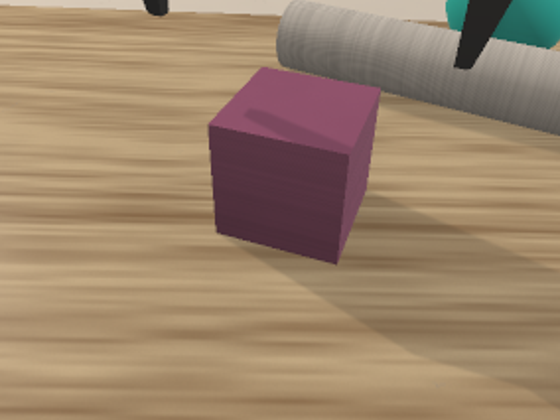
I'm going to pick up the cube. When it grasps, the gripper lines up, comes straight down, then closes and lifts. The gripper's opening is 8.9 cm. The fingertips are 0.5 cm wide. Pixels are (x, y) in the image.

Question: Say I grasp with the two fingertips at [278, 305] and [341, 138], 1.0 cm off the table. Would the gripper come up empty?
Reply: No
